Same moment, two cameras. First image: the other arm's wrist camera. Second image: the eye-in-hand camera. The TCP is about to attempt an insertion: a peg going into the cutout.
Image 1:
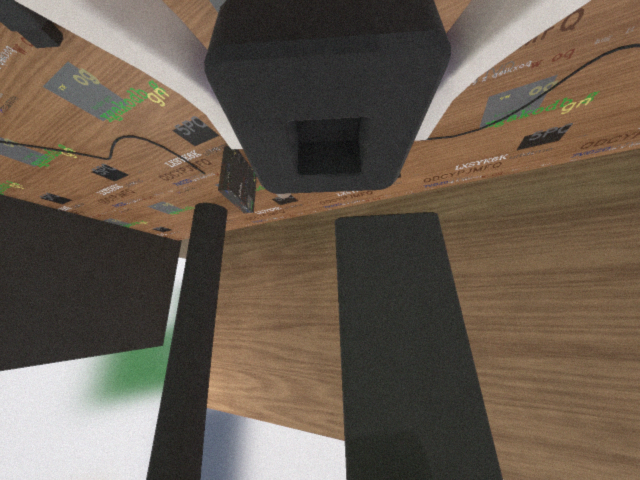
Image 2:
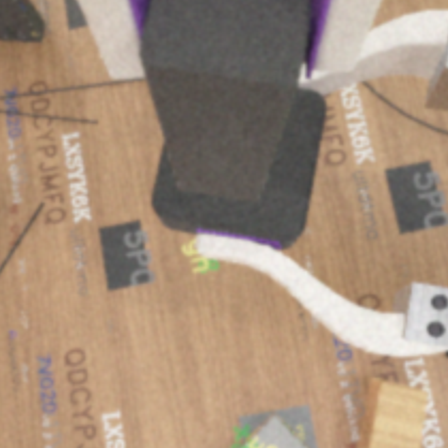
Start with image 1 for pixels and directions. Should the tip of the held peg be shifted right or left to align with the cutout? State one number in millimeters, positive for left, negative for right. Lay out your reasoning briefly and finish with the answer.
Tip at [378, 233], cutout at [329, 152]
Gap along the axis ≈ 28.0 mm
Pushed straight in, it lands at [368, 151]
Its miss has a component of 39.5 px right
Scale that way ≈ 3.22 px/mm
Offset = 39.5 / 3.22 = 12.3 mm
Answer: 12.3
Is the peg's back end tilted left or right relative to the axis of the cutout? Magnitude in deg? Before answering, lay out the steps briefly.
Tip at [378, 233]
30 mm back along its center line: [394, 360]
If it were straight, that would be at [392, 360]
The difference has a component of 1.0 px right
At about 4.76 px/mm, that's 1.0 / 4.76 = 0.2 mm
Its back end leans asin(0.2 / 30) = 0° that way
Answer: 0°
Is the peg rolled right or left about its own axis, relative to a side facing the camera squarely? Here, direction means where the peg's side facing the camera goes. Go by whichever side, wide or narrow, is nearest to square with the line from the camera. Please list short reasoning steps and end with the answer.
Across its tip, its midline runs from [337, 235] to [419, 231]
Square to the camera, that would run from [338, 238] to [421, 228]
So it's rolled about 11° right
Answer: Right
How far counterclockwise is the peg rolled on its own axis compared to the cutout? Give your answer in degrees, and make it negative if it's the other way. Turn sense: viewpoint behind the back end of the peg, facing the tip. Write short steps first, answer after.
Across its tip, its midline runs from [337, 235] to [419, 231]
Matched to the cutout, that would run from [337, 235] to [419, 232]
So it's rolled about 2° counterclockwise
Answer: 2
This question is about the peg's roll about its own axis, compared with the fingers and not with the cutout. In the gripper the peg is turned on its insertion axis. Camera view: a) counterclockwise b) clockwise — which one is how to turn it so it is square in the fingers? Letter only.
a
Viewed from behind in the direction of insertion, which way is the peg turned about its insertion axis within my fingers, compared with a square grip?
Clockwise
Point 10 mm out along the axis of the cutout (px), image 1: [330, 178]
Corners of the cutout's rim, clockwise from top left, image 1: [285, 123], [372, 118], [361, 174], [298, 177]
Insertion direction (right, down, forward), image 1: [-0.01, -0.93, 0.36]
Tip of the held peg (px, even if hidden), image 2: [224, 155]
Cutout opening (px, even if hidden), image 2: [232, 151]
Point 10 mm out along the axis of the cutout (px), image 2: [233, 139]
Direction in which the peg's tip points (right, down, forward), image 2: [0.01, 0.10, 0.99]
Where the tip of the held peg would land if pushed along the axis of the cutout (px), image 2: [224, 186]
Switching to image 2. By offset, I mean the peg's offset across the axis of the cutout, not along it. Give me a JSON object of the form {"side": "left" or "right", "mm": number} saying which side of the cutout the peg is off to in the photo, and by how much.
{"side": "left", "mm": 2.4}
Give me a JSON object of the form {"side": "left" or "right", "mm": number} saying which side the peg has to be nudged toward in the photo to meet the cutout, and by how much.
{"side": "right", "mm": 2.4}
